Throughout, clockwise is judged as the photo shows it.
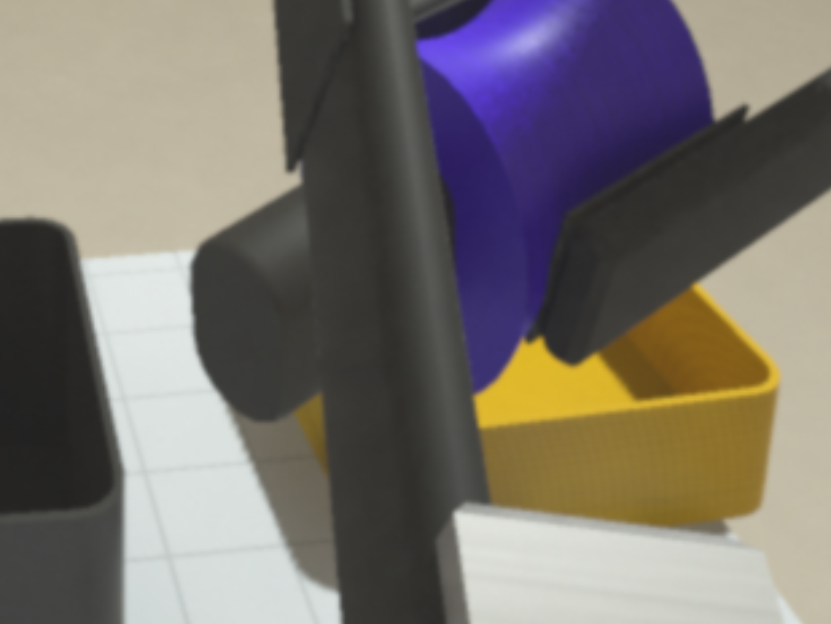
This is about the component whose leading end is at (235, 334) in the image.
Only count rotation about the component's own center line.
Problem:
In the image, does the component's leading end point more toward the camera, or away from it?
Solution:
toward
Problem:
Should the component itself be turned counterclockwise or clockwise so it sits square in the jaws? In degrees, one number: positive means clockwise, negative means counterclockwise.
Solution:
15
